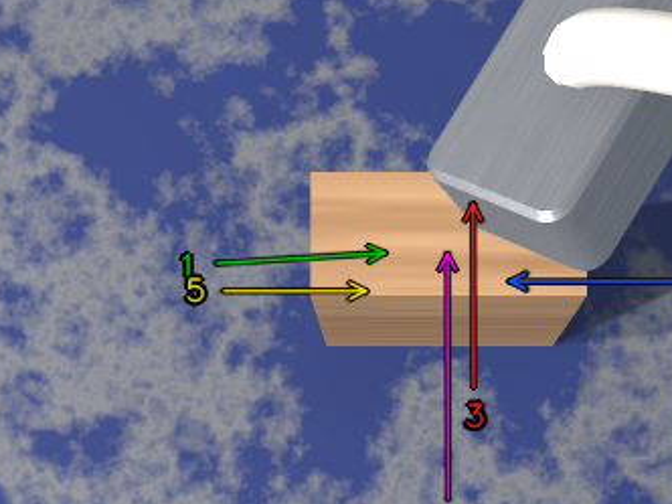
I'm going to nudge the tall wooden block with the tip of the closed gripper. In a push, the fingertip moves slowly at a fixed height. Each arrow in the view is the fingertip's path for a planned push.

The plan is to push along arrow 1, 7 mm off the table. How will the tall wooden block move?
It slides, and turns clockwise by about 35° (seen from above).
